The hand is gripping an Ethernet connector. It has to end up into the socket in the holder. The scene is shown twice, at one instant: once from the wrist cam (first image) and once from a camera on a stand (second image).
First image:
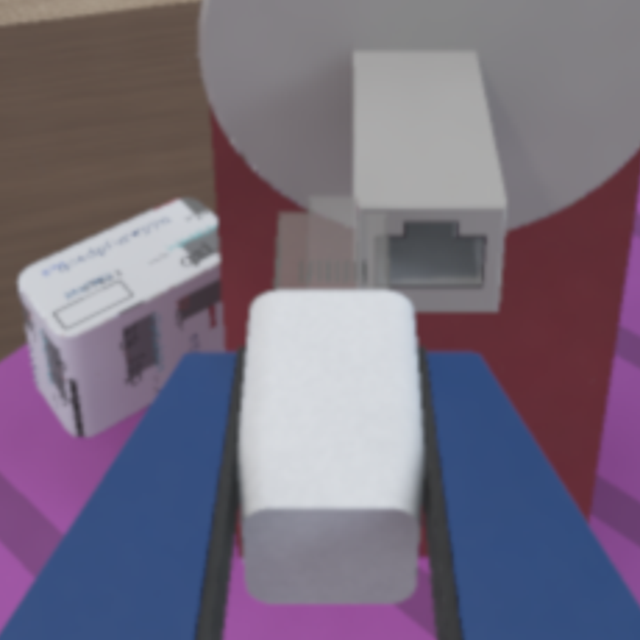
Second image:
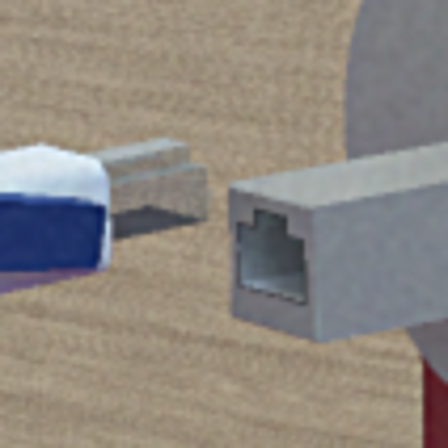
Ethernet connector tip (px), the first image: (332, 234)
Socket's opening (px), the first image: (429, 262)
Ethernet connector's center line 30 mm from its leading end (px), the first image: (331, 472)
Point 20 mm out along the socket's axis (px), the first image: (443, 399)
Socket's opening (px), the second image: (271, 263)
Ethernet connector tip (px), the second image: (180, 186)
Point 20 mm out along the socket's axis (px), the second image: (130, 290)
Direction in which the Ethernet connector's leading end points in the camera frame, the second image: [0.89, -0.19, 0.42]
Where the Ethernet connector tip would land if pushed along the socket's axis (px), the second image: (212, 180)
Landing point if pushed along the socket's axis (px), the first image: (333, 206)

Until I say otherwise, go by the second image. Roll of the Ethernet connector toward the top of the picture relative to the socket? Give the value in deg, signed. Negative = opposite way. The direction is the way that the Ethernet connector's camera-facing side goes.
0

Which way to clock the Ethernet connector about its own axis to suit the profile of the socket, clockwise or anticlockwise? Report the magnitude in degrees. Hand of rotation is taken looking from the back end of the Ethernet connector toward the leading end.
0°

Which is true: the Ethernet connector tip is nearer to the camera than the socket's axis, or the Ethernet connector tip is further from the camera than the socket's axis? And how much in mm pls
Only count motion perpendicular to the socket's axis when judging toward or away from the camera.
Further, 9 mm

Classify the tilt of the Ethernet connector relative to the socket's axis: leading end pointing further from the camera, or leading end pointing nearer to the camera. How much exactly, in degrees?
0°

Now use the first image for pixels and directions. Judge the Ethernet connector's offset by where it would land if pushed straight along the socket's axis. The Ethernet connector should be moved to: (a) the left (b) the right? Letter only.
b
